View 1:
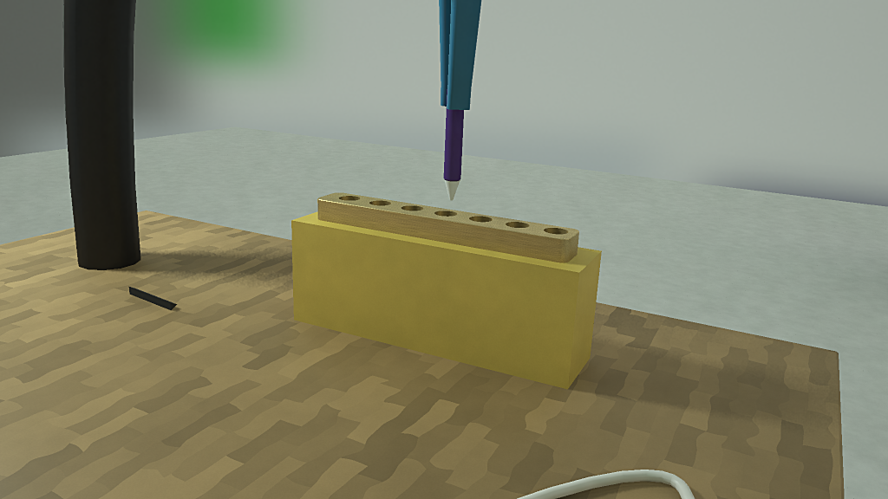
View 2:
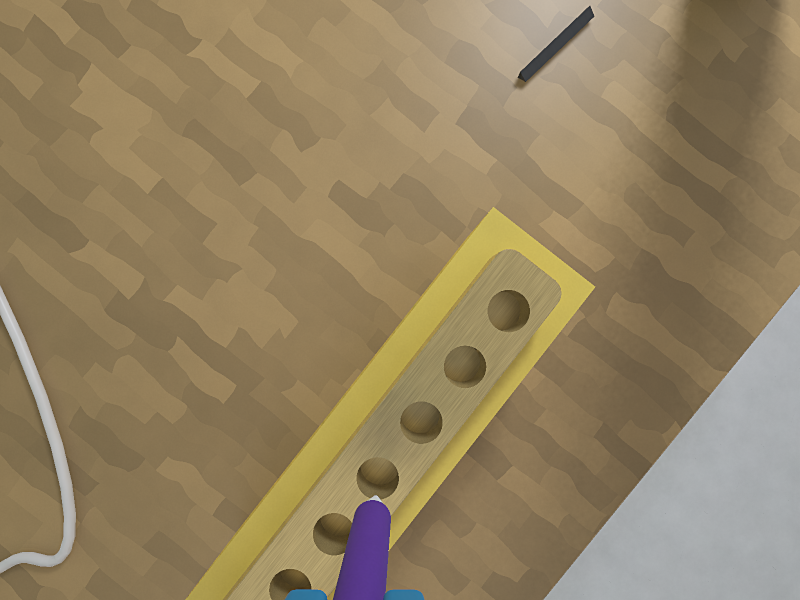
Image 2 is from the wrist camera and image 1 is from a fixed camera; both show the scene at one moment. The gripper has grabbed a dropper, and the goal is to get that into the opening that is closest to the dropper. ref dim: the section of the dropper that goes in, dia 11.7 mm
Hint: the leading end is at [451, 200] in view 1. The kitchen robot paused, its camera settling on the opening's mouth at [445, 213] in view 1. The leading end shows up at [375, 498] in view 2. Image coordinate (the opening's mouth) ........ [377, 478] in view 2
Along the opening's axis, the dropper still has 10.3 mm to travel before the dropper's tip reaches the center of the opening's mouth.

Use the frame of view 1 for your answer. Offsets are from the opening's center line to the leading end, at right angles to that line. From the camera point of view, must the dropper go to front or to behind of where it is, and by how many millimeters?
To front, 0.7 mm

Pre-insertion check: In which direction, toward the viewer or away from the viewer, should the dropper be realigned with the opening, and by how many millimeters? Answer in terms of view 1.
Toward the viewer, 0.7 mm

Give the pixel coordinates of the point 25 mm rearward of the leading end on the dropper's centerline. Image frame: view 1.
[452, 167]

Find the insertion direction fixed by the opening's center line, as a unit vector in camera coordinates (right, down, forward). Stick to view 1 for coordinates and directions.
[-0.04, 0.96, 0.29]

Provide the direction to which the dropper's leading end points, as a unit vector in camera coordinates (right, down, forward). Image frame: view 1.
[-0.04, 0.96, 0.29]

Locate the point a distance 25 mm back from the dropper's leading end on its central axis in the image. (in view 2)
[370, 530]

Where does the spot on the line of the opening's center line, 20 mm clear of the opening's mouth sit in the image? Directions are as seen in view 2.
[374, 499]

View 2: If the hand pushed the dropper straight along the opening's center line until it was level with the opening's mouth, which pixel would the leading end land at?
[377, 487]

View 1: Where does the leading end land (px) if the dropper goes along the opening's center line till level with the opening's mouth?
[450, 213]
